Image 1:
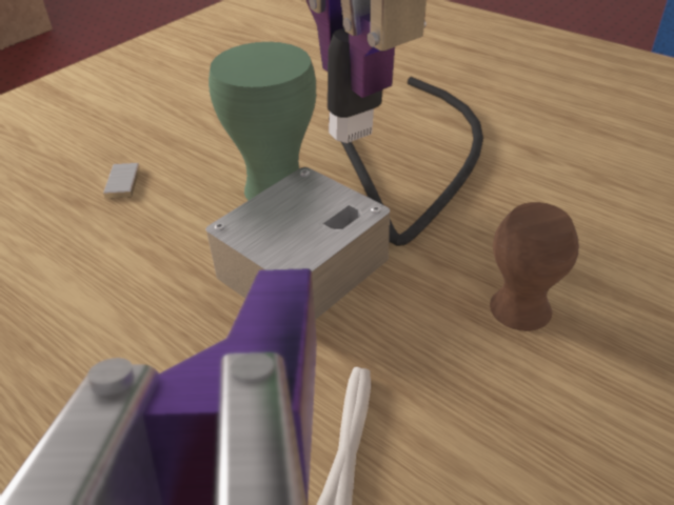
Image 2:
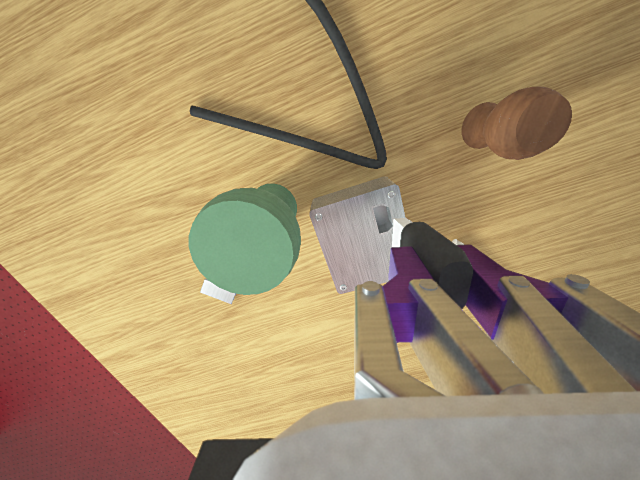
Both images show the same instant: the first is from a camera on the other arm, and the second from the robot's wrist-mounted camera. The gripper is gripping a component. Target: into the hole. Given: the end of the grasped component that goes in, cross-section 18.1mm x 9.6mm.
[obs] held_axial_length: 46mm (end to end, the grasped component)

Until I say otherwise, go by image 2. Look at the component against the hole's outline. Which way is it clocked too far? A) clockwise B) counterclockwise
A

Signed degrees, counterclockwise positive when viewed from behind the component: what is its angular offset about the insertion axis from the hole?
-16

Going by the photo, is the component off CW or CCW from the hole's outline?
It's off 16° CW.

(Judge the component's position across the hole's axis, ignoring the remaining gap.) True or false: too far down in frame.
False

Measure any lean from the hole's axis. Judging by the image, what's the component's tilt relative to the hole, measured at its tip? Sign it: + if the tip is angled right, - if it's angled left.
-5°

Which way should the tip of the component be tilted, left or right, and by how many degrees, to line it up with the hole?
Right, 5 degrees

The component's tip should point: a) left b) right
b
